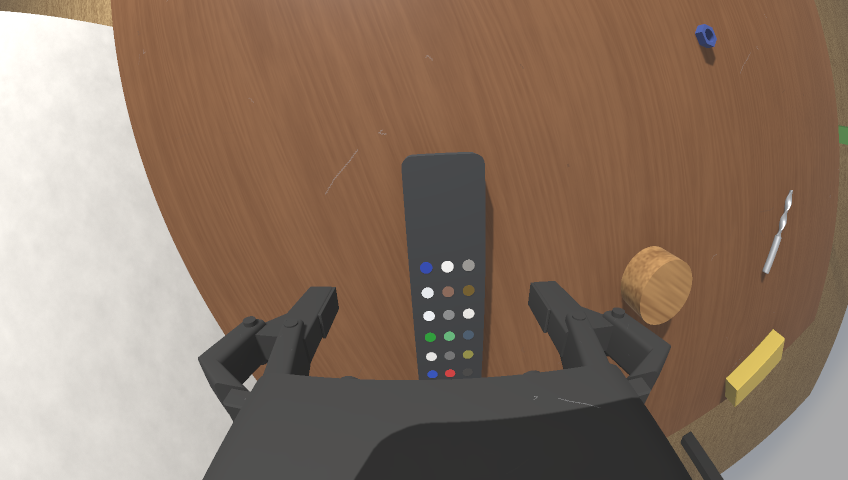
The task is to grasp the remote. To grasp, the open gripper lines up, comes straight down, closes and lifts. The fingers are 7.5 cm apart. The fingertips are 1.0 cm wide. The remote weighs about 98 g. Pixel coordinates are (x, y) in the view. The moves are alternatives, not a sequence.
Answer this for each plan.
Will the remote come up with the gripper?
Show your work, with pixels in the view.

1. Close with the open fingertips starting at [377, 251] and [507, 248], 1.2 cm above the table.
Way in: clear.
The fingers overlap it by 0.5 cm from their tips.
Width at the pads: 4.3 cm
Once gripped, the pads press on it head-on.
Weight: about 98 g
Center of mass: [447, 290], 2.7 cm horizontally from the middle of where it's gripped
The pads can hold that.
Answer: Yes

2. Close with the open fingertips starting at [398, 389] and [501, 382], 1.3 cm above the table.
Way in: clear.
The fingers overlap it by 0.4 cm from their tips.
Width at the pads: 4.3 cm
Once gripped, the pads press on it head-on.
Weight: about 98 g
Center of mass: [447, 290], 7.9 cm horizontally from the middle of where it's gripped
The pads can hold that.
Answer: Yes

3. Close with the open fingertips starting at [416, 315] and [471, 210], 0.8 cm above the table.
Way in: a finger hits the remote at [481, 215].
Answer: No

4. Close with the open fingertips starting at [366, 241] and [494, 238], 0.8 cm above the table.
Way in: clear.
The fingers overlap it by 0.9 cm from their tips.
Width at the pads: 4.4 cm
Once gripped, the pads press on it about 5° from head-on.
Weight: about 98 g
Center of mass: [447, 290], 3.3 cm horizontally from the middle of where it's gripped
The pads can hold that.
Answer: Yes

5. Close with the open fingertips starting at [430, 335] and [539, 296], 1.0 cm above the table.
Way in: a finger hits the remote at [426, 336].
Answer: No
